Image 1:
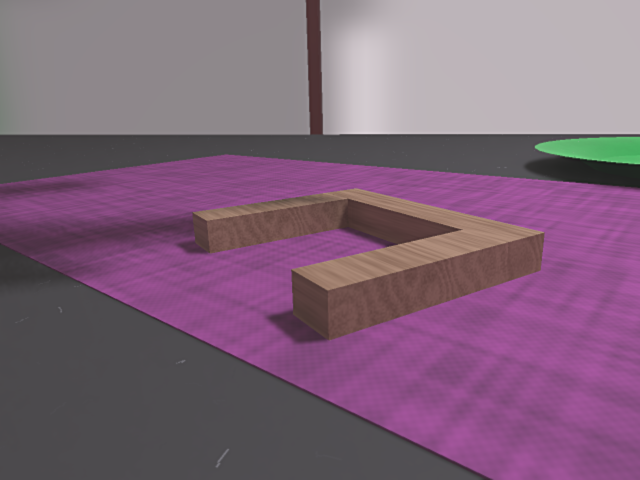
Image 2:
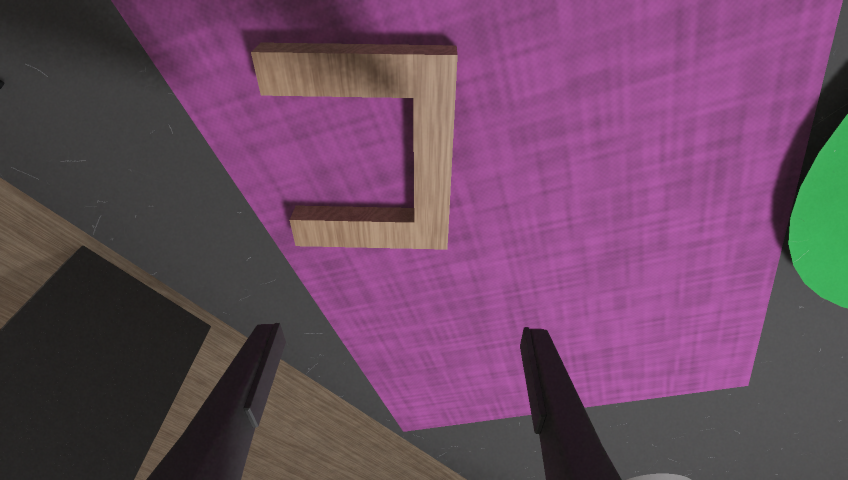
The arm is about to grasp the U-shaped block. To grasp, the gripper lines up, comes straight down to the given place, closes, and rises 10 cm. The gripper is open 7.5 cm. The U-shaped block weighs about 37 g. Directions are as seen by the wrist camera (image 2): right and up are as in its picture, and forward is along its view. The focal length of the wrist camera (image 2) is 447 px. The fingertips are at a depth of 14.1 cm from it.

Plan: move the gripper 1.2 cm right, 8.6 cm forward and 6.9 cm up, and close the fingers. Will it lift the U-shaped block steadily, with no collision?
Yes.

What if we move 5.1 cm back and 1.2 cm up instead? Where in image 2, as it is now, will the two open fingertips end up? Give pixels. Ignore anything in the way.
(204, 323) and (577, 329)

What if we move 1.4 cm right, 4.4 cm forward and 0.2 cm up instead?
(350, 305) and (532, 307)
